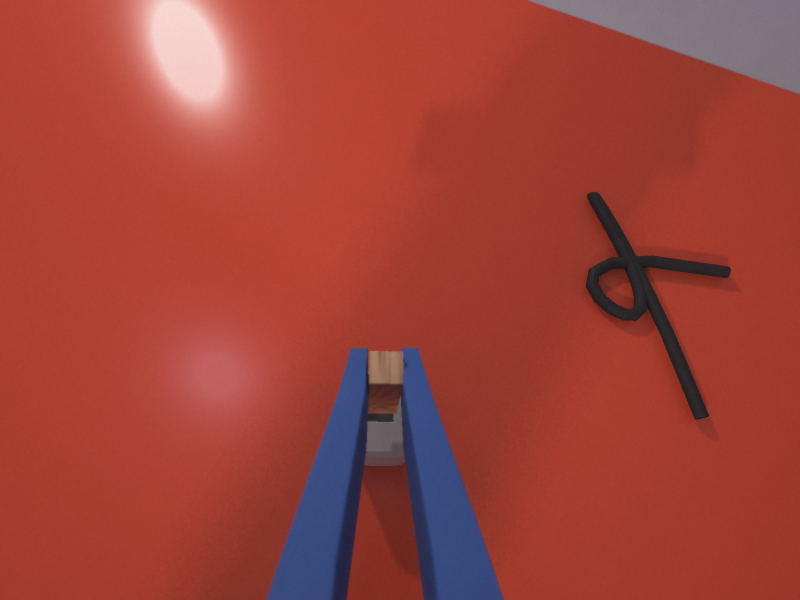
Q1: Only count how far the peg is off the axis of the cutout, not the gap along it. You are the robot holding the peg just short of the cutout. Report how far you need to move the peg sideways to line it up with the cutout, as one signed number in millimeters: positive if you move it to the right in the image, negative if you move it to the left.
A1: -1 mm
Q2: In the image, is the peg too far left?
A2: No
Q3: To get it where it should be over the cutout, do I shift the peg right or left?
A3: left
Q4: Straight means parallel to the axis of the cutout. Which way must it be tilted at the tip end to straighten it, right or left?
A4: right
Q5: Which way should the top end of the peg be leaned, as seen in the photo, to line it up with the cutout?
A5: Left
